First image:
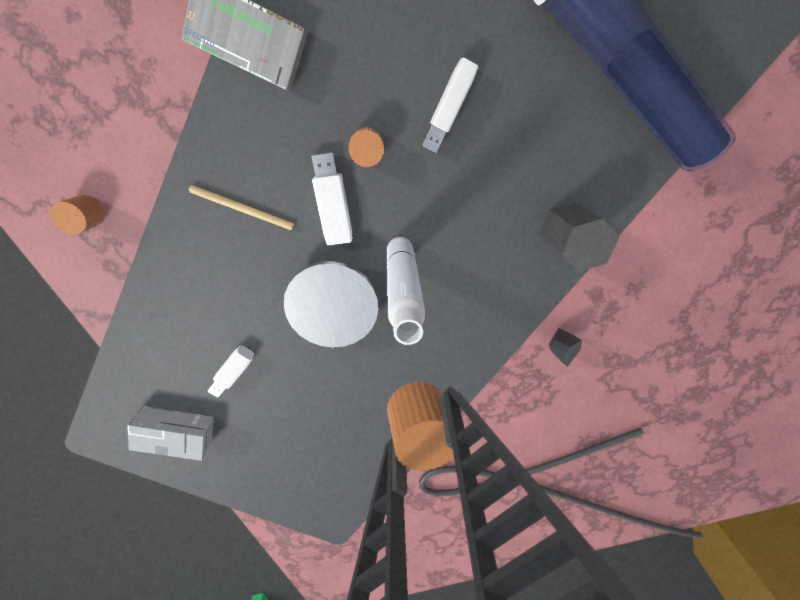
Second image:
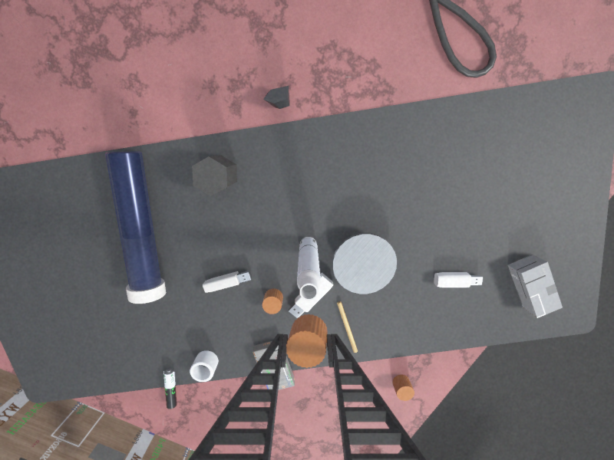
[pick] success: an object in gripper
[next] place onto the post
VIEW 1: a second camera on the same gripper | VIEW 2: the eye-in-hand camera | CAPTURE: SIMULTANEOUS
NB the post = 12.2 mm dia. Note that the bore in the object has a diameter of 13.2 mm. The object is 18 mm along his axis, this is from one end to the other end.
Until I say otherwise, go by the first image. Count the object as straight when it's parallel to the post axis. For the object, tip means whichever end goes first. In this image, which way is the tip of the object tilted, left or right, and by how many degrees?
Left, 7 degrees
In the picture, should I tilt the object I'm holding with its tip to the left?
No
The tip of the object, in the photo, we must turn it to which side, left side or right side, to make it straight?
right
